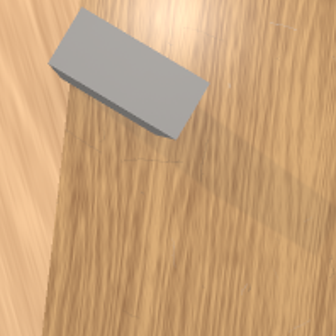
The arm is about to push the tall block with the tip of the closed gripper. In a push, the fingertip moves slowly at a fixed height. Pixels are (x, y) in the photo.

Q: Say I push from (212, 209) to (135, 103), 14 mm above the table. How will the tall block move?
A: It slides along with almost no turn.
